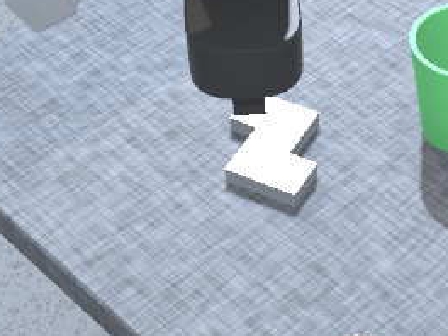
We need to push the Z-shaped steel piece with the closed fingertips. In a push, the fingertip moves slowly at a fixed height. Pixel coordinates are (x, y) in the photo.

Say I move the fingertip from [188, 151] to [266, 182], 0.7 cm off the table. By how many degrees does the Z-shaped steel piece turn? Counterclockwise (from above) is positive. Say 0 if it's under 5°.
32

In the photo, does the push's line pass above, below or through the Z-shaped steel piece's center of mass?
Below it

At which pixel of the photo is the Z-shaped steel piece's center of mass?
[273, 146]
